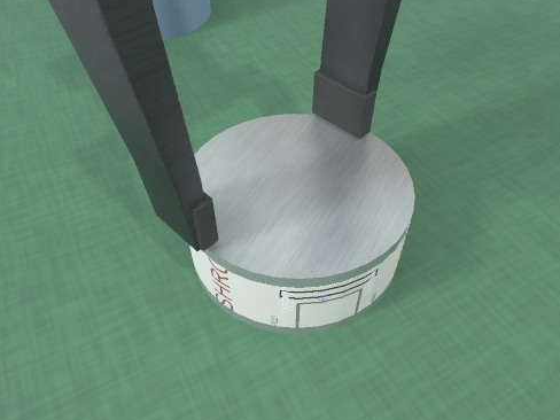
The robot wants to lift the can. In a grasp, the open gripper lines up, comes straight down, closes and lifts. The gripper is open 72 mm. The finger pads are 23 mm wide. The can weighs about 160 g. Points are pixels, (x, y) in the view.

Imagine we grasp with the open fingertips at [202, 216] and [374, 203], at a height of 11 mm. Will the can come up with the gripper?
No.
